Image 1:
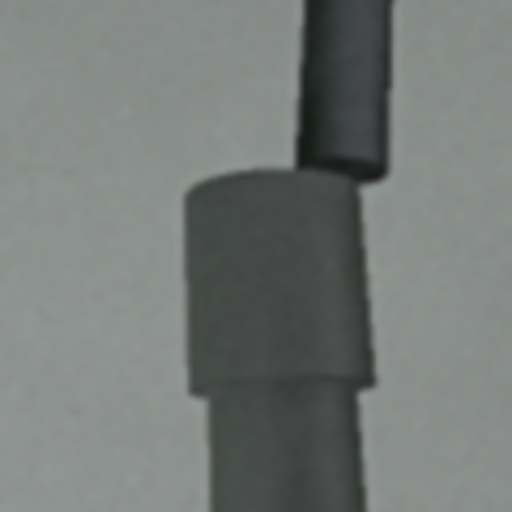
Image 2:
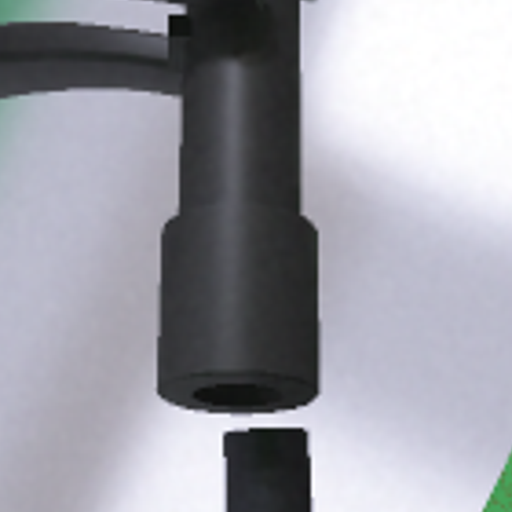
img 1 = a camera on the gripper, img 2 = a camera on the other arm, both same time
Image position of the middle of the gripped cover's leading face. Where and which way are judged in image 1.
(271, 192)
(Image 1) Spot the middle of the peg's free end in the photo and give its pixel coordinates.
(341, 171)
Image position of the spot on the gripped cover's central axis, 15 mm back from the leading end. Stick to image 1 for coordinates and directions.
(281, 379)
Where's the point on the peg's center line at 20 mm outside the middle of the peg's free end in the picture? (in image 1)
(331, 416)
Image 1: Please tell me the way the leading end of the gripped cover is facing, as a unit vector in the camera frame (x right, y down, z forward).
[-0.04, -0.91, 0.41]
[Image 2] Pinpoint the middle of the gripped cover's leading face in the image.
(238, 395)
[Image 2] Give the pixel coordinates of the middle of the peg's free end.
(266, 432)
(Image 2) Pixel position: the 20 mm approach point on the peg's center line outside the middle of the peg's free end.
(258, 230)
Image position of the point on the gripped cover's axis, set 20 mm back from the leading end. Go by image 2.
(240, 194)
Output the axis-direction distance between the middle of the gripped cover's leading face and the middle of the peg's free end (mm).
3
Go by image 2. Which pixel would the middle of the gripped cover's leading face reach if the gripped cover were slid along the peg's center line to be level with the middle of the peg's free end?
(239, 426)
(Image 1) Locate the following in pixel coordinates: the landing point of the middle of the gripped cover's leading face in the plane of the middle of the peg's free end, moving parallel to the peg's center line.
(273, 160)
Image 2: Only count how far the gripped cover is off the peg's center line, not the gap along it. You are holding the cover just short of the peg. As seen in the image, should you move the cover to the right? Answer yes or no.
Yes
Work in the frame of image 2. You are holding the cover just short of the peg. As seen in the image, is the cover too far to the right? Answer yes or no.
No
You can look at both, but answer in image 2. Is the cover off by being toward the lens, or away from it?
Toward the lens, 6 mm.
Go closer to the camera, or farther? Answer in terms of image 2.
Farther.
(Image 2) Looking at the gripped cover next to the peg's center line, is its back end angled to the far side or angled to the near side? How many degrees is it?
6° to the far side
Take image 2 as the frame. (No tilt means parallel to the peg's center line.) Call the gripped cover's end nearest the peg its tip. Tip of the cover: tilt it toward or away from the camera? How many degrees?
Away, 6°
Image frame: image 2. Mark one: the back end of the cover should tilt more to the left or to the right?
left
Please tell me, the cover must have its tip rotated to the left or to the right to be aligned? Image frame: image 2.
To the right.
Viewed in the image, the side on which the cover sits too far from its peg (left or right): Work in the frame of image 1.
Left
